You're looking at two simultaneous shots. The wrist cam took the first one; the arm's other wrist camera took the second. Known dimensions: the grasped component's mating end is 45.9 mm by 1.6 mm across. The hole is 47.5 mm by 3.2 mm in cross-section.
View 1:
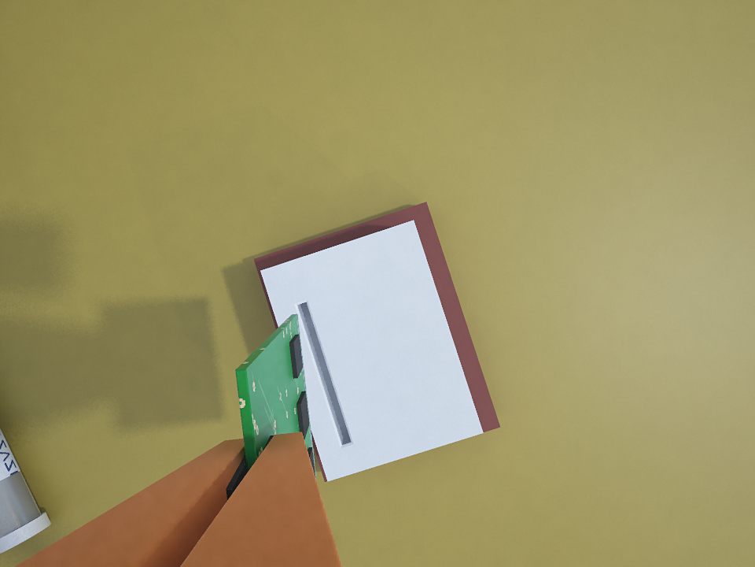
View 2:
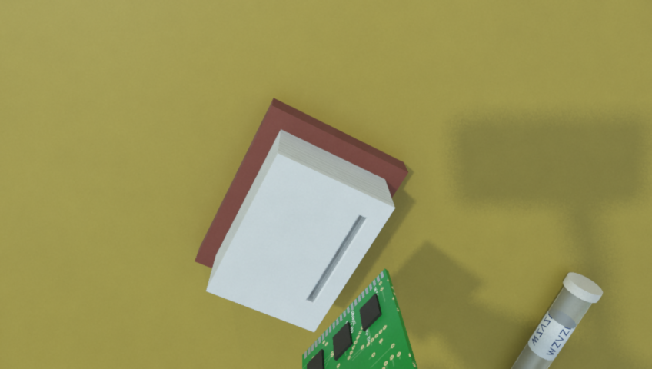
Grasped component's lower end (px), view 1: (304, 401)
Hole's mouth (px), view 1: (323, 373)
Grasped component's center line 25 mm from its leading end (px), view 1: (293, 431)
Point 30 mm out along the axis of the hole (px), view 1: (307, 390)
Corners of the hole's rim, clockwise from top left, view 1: (296, 305), (305, 301), (351, 442), (341, 445)
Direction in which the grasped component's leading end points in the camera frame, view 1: [-0.03, -0.05, 1.00]
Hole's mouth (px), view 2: (335, 261)
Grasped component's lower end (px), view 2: (344, 313)
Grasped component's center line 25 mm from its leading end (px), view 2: (349, 358)
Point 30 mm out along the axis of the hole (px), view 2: (340, 306)
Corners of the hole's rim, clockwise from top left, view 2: (359, 215), (366, 218), (313, 303), (306, 300)
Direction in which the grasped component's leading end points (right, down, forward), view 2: [-0.04, -0.33, 0.94]
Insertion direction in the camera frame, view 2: [-0.05, -0.43, 0.90]
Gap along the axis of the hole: 36 mm
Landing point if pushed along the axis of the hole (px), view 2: (337, 258)
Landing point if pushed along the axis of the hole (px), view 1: (324, 378)
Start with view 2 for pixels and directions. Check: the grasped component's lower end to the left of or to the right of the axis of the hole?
Right
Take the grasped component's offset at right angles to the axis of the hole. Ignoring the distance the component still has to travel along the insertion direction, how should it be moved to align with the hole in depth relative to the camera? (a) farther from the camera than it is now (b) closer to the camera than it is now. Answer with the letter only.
a
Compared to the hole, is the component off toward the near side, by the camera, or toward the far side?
Toward the near side, 1 mm.
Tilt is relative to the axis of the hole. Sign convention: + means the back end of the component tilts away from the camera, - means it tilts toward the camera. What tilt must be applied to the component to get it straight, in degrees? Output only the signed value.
+5.9
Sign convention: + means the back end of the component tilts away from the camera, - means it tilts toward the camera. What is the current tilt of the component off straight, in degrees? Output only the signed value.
-5.9
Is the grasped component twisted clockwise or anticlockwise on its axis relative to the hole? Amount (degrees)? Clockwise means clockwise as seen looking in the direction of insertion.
Clockwise, 12.0°
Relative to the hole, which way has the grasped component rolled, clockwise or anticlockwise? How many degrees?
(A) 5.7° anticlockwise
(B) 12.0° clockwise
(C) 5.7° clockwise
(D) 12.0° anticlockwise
B
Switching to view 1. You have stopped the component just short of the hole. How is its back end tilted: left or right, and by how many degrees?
Right, 4.6°
